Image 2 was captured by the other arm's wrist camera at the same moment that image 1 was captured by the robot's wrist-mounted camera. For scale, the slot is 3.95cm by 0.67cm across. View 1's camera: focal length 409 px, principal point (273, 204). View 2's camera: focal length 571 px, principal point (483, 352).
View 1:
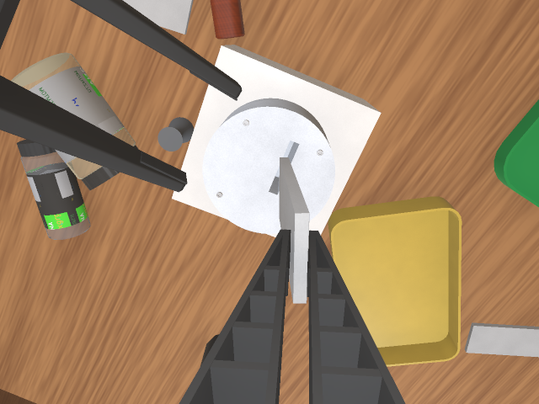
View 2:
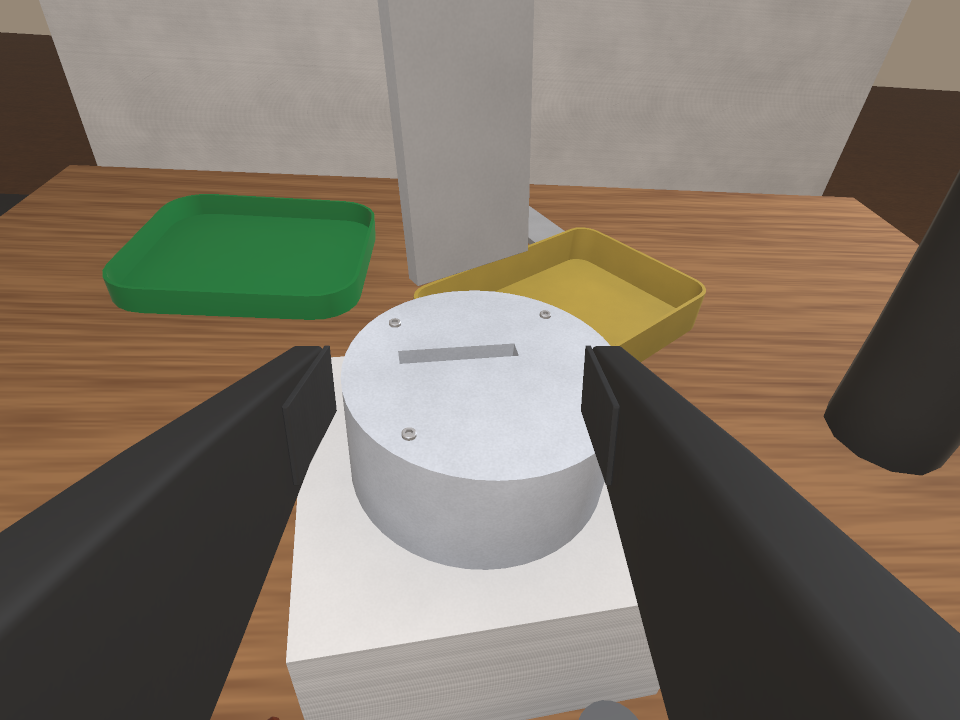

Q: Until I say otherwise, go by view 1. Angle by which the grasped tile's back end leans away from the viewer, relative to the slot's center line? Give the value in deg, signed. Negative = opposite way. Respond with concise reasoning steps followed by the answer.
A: Leading end at (283, 188)
50 mm back along its center line: (290, 215)
If it were straight, that would be at (282, 221)
The difference has a component of 5.6 px toward the viewer
At about 1.83 px/mm, that's 5.6 / 1.83 = 3.1 mm
Its back end leans asin(3.1 / 50) = 4° that way, so its leading end points away from the viewer
=> -4
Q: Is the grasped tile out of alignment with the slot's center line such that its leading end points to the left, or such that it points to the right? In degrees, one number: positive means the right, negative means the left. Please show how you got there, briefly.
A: Leading end at (283, 188)
50 mm back along its center line: (290, 215)
If it were straight, that would be at (282, 221)
The difference has a component of 7.8 px to the right
At about 2.0 px/mm, that's 7.8 / 2.0 = 3.9 mm
Its back end leans asin(3.9 / 50) = 4° that way, so its leading end points to the left
=> -4
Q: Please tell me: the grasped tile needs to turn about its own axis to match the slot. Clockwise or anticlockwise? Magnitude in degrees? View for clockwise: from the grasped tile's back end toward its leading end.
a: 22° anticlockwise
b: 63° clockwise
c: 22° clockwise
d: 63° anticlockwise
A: c
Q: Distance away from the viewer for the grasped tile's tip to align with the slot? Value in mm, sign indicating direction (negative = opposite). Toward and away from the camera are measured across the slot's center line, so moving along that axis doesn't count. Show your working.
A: View 1: leading end at (283, 188), slot at (283, 168)
View 2: leading end at (470, 264), slot at (458, 353)
Let g be the gap along the axis, d the offset away from view 1's camera, and s the offset to the right in view 1
s ≈ 0.6 mm
In view 1 it looks 12.0 mm out along the axis: 0.29 g + 0.96 d = 12.0
In view 2 it looks 26.7 mm out along the axis: 0.78 g + 0.32 d + 0.54 s = 26.7
Solving: g = 32.7 mm, d = 2.6 mm
=> -2.6
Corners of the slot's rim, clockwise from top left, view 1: (290, 140), (299, 144), (277, 195), (268, 191)
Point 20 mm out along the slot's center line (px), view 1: (283, 177)
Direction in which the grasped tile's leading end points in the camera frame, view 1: [-0.04, -0.32, 0.95]
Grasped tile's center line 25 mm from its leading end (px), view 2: (467, 182)
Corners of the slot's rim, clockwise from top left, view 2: (398, 350), (514, 343), (518, 355), (399, 363)
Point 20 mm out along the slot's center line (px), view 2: (461, 302)
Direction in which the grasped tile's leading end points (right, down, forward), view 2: [0.02, 0.80, 0.59]
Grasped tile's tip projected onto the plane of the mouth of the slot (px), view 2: (465, 350)
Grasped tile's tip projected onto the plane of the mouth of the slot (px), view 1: (284, 172)
